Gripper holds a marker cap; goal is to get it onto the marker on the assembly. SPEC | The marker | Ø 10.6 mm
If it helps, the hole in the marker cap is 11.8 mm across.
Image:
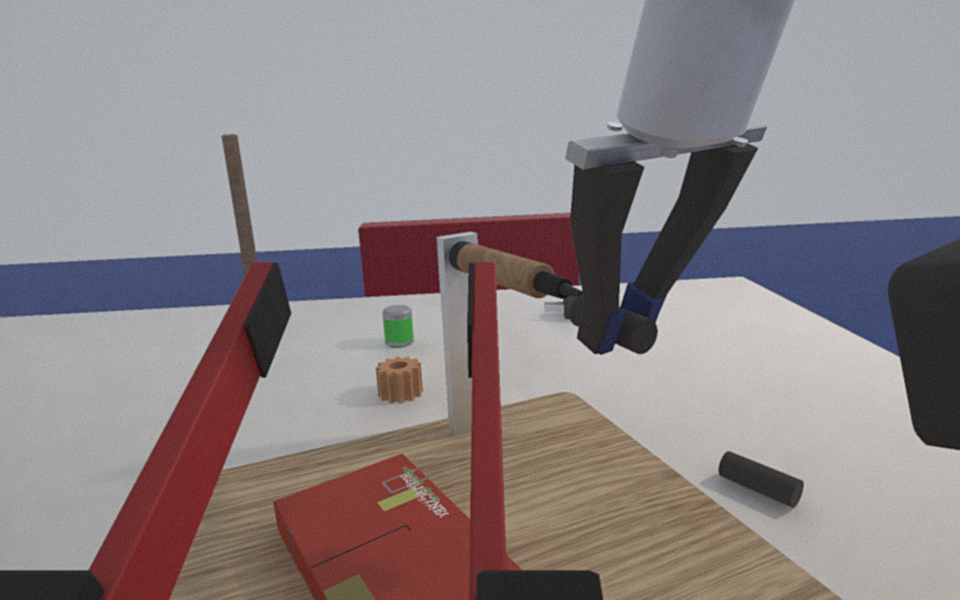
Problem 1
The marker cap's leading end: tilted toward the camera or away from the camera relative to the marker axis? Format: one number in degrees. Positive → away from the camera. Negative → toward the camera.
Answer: 1
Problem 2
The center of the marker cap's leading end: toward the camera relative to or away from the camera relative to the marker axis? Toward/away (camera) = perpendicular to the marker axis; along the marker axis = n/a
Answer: away
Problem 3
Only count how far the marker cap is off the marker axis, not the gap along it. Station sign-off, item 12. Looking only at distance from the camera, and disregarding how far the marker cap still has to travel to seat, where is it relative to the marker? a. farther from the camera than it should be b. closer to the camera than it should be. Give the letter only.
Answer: a
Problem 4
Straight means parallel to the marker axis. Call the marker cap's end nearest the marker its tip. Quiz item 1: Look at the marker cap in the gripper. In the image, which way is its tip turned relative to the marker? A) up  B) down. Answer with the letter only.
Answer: A
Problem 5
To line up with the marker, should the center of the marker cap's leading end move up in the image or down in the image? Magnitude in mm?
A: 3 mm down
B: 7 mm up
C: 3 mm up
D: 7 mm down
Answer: B
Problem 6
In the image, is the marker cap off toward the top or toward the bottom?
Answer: Bottom
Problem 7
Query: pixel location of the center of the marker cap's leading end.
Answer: [581, 310]
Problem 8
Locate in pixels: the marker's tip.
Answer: [580, 294]
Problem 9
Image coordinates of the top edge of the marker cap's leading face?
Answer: [587, 295]
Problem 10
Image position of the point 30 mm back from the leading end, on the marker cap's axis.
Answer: [631, 331]
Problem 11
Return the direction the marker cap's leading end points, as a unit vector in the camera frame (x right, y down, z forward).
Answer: [-0.51, -0.26, 0.82]
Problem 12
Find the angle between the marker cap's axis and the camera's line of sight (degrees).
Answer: 44 deg
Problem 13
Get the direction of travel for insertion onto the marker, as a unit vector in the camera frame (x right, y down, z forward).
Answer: [-0.54, -0.23, 0.81]
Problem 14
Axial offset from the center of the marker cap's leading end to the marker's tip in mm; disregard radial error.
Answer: 0 mm
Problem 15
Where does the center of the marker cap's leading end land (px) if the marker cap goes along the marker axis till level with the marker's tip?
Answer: [580, 310]
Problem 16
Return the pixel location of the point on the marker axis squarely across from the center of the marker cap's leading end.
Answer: [581, 294]
